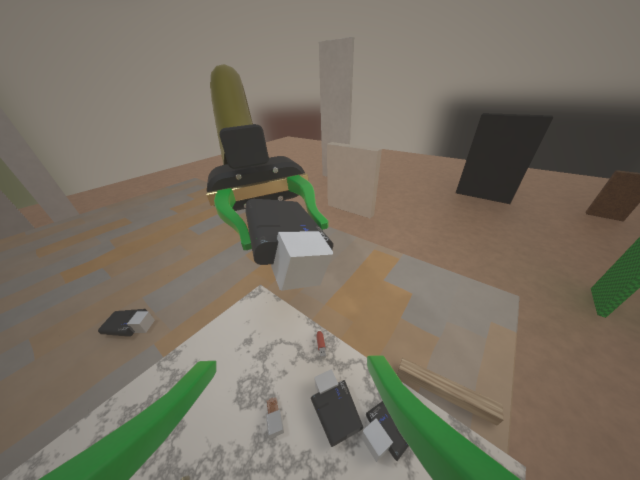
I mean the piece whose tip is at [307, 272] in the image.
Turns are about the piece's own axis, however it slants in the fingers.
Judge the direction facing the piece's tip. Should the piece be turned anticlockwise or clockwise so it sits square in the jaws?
Anticlockwise
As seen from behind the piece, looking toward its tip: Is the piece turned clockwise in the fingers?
No
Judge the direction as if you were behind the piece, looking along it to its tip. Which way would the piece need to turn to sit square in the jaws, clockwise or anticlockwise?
Clockwise
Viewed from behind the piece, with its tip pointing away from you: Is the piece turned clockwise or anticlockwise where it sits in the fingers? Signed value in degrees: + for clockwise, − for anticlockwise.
-19
